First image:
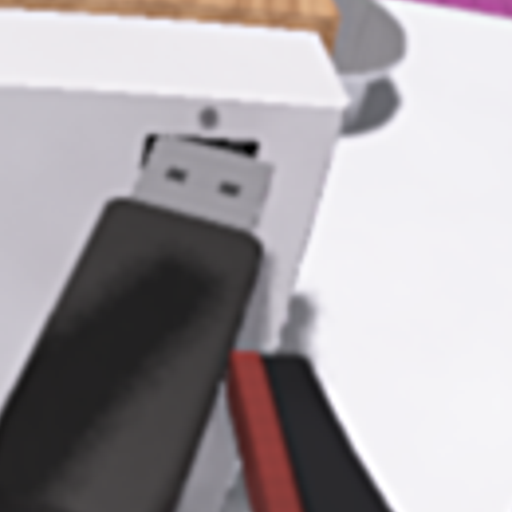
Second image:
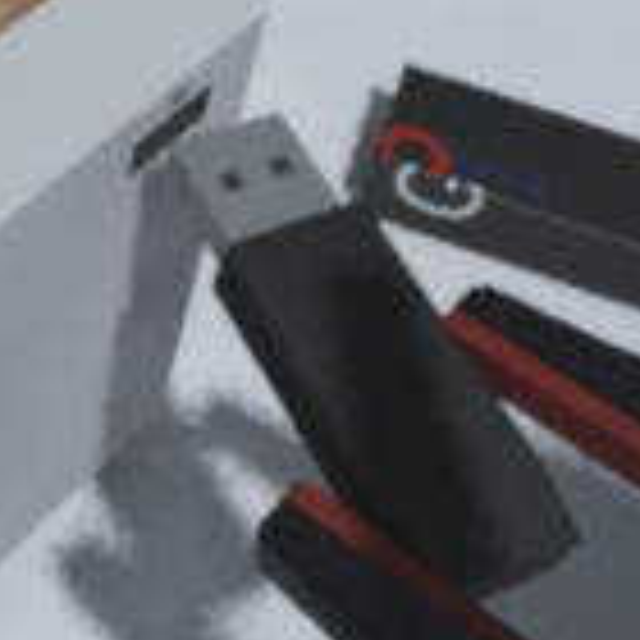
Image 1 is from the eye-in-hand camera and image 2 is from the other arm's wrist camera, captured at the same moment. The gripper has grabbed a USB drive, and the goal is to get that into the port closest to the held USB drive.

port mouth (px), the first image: (200, 156)
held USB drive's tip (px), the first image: (214, 164)
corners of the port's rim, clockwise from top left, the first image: (145, 133), (260, 141), (252, 178), (139, 171)
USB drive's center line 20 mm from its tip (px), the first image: (158, 300)
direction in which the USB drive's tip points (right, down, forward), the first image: [0.38, -0.67, 0.64]
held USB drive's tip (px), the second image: (220, 140)
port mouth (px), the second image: (170, 130)
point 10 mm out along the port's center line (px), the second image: (253, 188)
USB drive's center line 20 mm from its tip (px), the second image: (332, 315)
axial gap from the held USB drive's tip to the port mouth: 5.3 mm
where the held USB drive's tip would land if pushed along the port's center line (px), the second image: (175, 109)
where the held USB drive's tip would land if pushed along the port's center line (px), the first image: (206, 134)

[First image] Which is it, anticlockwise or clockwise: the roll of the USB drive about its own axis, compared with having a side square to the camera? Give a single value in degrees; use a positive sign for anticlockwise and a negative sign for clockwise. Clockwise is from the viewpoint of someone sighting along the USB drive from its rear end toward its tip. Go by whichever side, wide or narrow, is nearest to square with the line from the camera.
10

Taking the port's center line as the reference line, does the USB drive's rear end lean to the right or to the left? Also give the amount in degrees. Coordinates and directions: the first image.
23 degrees left

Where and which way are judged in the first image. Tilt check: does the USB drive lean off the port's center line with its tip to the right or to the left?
right

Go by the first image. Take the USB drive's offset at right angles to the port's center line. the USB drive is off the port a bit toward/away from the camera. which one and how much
toward, 2.4 mm

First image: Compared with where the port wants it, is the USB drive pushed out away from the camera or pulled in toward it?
Pulled in

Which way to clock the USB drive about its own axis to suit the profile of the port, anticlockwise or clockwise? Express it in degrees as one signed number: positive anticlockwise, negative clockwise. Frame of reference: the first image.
-2
